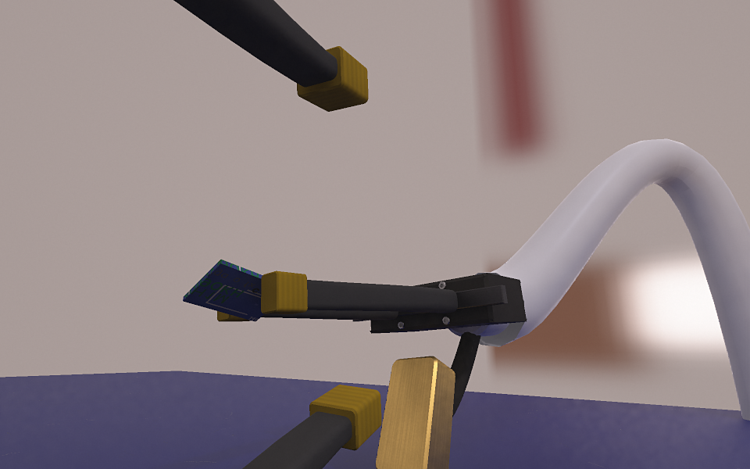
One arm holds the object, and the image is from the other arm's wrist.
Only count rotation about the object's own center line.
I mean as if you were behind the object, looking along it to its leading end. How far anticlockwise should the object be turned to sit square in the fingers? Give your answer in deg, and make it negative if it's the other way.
+27

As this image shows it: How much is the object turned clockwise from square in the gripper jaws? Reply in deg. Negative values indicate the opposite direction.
-27

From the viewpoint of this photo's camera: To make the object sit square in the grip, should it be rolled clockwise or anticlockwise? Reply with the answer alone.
clockwise
